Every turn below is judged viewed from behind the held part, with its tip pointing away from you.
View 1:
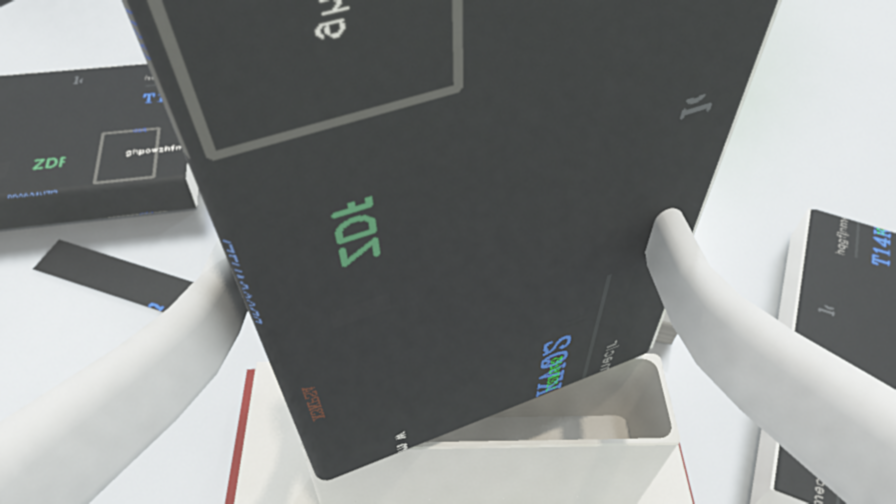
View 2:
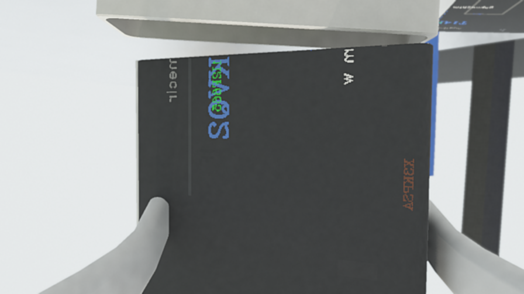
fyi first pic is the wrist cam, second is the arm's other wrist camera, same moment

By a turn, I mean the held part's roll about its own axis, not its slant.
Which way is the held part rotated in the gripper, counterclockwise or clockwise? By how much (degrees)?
Counterclockwise, 22°
